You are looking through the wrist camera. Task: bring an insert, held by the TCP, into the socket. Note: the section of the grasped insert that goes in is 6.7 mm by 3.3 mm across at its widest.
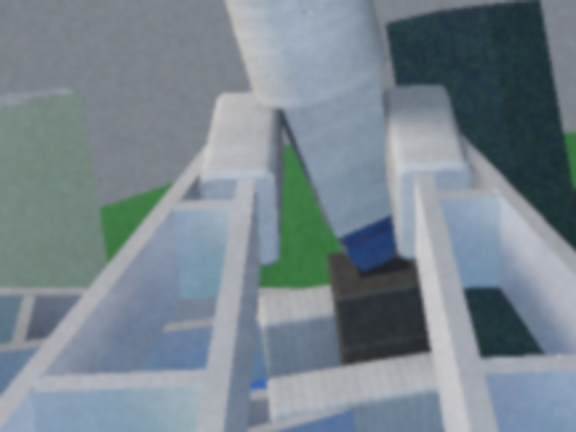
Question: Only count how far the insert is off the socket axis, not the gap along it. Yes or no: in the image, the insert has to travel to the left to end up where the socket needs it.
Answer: No
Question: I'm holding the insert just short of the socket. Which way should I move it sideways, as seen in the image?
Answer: Right.
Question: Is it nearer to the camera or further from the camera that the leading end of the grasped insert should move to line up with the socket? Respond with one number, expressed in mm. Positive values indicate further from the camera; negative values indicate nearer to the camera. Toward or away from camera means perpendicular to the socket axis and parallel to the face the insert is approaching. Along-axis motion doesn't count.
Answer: 8.2
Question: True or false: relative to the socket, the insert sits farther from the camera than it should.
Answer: False
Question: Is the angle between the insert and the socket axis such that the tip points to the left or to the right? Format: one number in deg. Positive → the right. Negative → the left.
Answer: 8
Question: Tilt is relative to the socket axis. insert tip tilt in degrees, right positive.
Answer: 8
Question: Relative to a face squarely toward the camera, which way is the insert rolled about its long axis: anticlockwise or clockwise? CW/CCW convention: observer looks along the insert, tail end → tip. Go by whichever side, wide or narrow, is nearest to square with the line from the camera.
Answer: Anticlockwise
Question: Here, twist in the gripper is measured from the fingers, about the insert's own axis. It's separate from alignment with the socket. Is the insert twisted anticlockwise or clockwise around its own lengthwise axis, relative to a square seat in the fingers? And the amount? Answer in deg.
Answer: 19° anticlockwise
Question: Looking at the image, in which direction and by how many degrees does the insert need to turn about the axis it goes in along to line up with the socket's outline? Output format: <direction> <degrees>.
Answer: clockwise 12
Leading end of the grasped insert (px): [374, 261]
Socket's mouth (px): [385, 265]
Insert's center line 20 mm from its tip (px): [333, 119]
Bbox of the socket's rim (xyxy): [358, 253, 413, 276]
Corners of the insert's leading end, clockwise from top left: [357, 263], [385, 251], [391, 258], [363, 271]
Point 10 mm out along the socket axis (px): [377, 197]
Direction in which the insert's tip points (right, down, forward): [0.26, 0.93, 0.26]
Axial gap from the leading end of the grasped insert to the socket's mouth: 5.7 mm
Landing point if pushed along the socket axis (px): [379, 301]
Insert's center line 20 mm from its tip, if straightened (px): [356, 113]
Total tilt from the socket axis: 8°
